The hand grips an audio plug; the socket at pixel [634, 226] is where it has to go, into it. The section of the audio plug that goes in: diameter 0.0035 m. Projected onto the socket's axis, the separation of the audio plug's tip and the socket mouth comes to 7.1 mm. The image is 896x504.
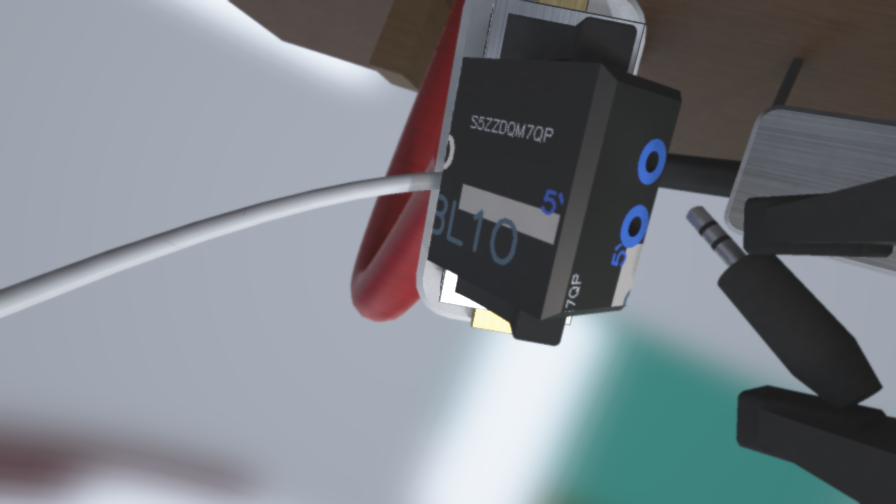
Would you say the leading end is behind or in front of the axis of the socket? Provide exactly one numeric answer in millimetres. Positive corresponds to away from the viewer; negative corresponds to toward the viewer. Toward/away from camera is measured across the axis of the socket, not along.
5

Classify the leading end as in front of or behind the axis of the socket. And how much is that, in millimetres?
Behind, 5 mm
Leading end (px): x=692, y=211
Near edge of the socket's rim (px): x=628, y=225
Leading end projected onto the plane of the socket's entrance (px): x=658, y=202

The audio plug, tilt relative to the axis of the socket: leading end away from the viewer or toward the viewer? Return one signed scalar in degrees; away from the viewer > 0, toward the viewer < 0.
3

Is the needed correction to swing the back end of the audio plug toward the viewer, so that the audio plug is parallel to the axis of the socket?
No

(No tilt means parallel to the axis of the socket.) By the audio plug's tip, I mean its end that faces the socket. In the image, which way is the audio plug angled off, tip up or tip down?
Tip up

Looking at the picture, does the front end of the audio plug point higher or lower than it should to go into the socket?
higher
